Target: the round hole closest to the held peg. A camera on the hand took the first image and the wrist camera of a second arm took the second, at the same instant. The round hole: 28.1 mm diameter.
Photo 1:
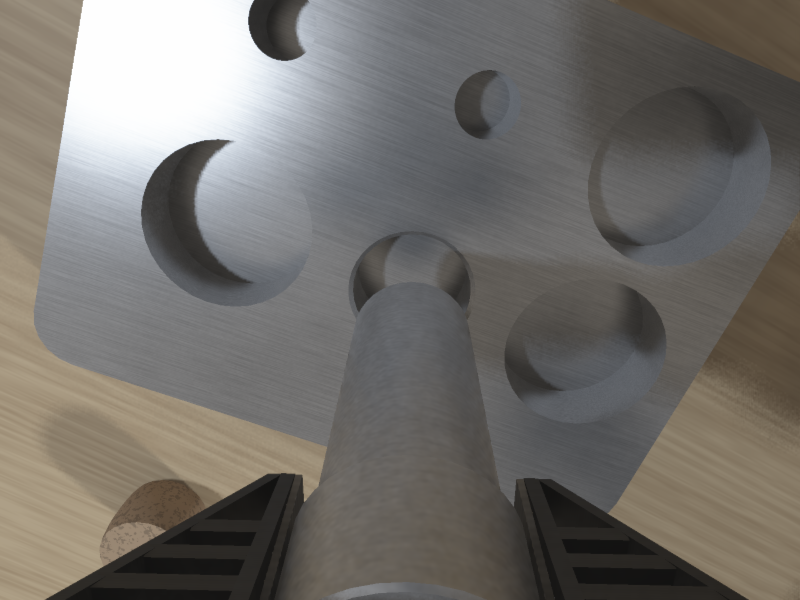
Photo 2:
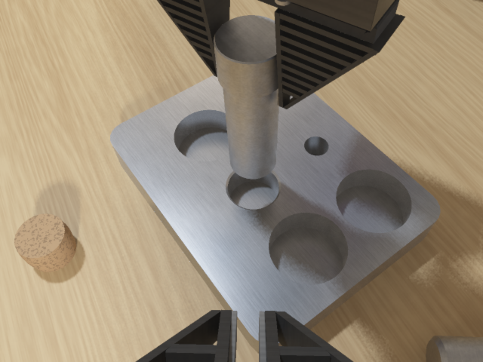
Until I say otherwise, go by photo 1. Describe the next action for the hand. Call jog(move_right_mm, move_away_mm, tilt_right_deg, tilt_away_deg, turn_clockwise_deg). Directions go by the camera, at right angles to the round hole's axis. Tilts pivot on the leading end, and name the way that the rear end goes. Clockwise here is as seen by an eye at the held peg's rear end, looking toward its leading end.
jog(-0.1, -0.1, 0, 0, 0)
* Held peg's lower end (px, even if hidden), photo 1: (411, 331)
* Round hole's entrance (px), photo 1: (411, 293)
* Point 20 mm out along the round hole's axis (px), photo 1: (411, 327)
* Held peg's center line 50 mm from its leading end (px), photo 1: (408, 495)
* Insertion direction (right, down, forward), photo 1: [0.02, -0.36, 0.93]
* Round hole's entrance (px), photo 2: (253, 186)
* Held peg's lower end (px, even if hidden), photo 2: (253, 162)
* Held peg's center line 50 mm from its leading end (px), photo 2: (251, 91)
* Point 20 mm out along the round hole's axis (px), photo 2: (253, 164)
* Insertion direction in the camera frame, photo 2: [0.03, 0.55, 0.83]
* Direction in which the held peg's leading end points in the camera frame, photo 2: [0.03, 0.55, 0.84]
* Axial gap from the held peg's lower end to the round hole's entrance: 22.2 mm
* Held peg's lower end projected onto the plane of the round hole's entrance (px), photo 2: (253, 186)
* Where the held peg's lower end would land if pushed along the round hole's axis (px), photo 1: (412, 293)
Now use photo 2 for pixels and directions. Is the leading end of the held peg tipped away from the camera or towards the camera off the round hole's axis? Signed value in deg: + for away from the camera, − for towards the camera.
0
